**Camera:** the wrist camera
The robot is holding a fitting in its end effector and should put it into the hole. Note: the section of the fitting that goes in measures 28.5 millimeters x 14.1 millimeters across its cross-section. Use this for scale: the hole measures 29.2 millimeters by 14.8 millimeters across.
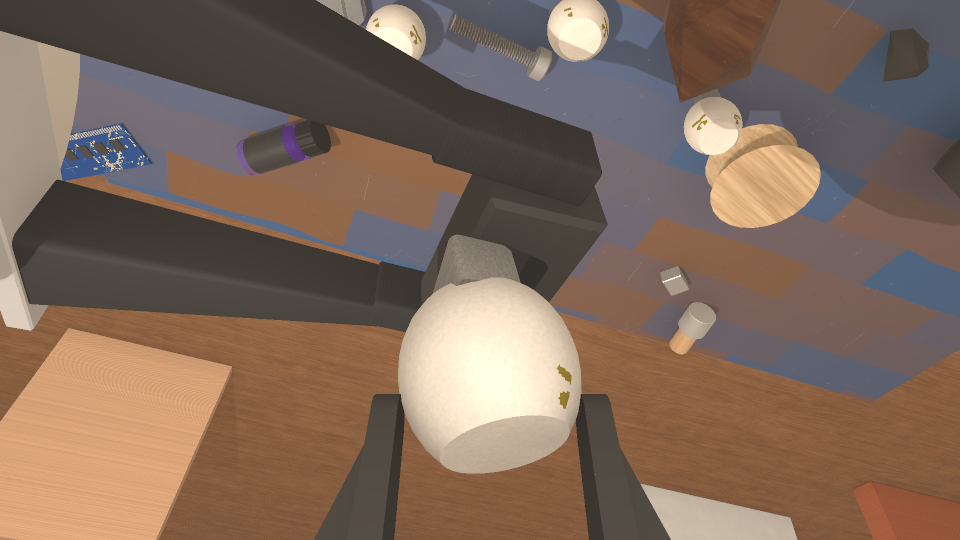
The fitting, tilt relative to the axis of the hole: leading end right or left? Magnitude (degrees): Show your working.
Leading end at (467, 279)
30 mm back along its center line: (496, 406)
If it were straight, that would be at (480, 406)
The difference has a component of 15.5 px right
At about 5.53 px/mm, that's 15.5 / 5.53 = 2.8 mm
Its rear end leans asin(2.8 / 30) = 5° that way, so its leading end points left
Final answer: 5 degrees left
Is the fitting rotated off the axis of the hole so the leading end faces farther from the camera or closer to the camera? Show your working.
If it were straight, the fitting would be seen about 50° from end-on
It's seen about 52° from end-on
Its rear end leans 52 - 50 = 2° farther from the camera, so its leading end points closer to the camera
Final answer: closer
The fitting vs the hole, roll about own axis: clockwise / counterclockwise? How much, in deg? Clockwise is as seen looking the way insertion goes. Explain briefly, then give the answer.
Across its leading end, its midline runs from (437, 278) to (496, 279)
Matched to the hole, that would run from (438, 276) to (495, 282)
So it's rolled about 8° counterclockwise
Final answer: 8 degrees counterclockwise
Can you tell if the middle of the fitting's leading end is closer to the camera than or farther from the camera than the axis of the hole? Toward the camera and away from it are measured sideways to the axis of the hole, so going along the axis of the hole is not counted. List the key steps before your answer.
Leading end at (467, 279), hole at (499, 291)
Gap along the axis ≈ 1.0 mm
Pushed straight in, it lands at (467, 275)
Its miss has a component of 19.6 px closer to the camera
Scale that way ≈ 2.86 px/mm
Offset = 19.6 / 2.86 = 6.9 mm
Final answer: closer
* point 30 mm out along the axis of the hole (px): (517, 413)
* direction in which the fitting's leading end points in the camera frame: [-0.19, -0.76, 0.62]
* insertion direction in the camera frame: [-0.09, -0.75, 0.65]
